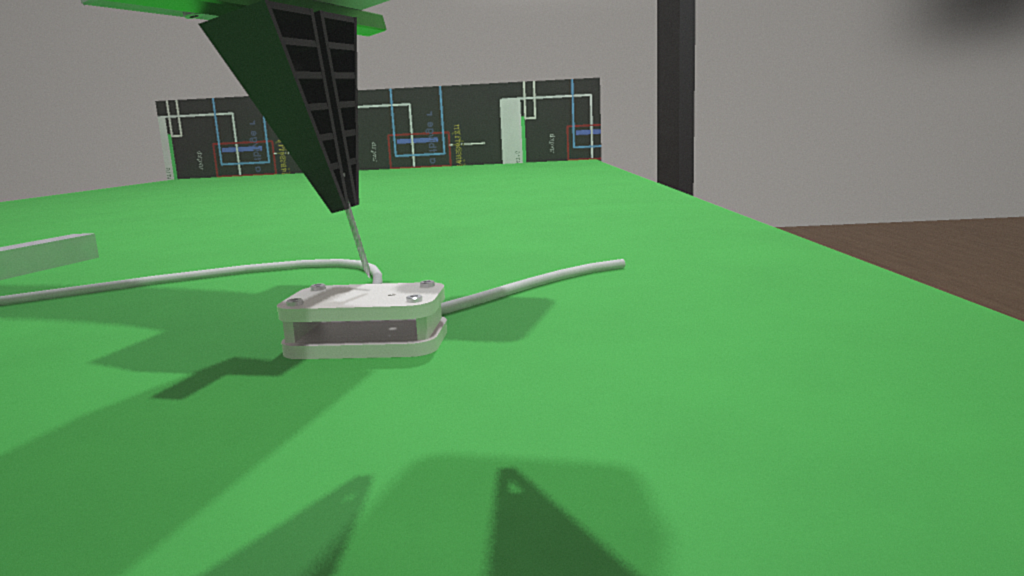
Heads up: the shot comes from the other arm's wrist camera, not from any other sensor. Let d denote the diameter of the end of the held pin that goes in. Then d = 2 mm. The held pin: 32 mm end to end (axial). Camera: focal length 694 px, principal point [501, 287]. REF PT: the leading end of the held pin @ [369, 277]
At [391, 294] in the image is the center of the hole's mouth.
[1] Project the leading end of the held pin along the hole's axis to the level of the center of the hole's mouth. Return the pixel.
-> [370, 291]

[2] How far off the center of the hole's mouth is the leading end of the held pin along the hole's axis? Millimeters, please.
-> 4 mm

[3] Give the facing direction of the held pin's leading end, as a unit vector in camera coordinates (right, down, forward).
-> [0.26, 0.94, 0.22]

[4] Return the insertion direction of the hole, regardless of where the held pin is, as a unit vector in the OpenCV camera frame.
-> [0.05, 0.98, 0.21]

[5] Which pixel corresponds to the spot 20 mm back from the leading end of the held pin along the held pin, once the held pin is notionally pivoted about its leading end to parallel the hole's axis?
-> [363, 212]

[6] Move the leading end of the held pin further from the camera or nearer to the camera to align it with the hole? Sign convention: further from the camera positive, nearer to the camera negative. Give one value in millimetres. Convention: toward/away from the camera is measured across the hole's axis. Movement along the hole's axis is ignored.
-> -8

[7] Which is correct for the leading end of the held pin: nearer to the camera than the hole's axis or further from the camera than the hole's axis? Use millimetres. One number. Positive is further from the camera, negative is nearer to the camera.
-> 8

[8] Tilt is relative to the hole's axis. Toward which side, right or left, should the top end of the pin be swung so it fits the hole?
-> right

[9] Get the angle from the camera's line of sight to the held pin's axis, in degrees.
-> 81 degrees
